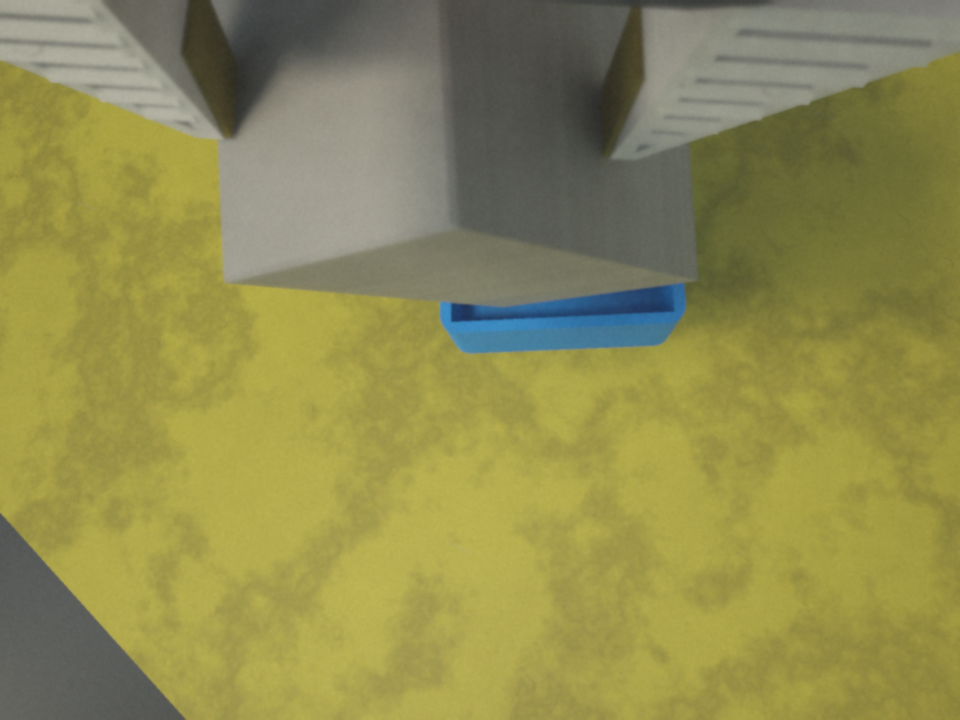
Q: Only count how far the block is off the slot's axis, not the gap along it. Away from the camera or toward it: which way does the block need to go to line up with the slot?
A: away
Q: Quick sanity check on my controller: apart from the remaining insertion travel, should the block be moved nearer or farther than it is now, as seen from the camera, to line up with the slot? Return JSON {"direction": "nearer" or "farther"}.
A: {"direction": "farther"}
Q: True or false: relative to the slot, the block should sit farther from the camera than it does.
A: True
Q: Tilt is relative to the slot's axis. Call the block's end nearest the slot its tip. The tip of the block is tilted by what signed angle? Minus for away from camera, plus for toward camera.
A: -13°
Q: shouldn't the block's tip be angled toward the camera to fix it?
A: yes
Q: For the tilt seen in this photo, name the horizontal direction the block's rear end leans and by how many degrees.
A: Left, 31°
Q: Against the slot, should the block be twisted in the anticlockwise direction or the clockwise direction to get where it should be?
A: anticlockwise
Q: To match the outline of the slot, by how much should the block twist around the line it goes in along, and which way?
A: Anticlockwise, 2°.
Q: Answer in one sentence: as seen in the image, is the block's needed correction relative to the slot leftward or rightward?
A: Its needed correction is leftward.
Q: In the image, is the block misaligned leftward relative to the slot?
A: No
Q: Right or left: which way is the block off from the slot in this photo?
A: It's off to the right.
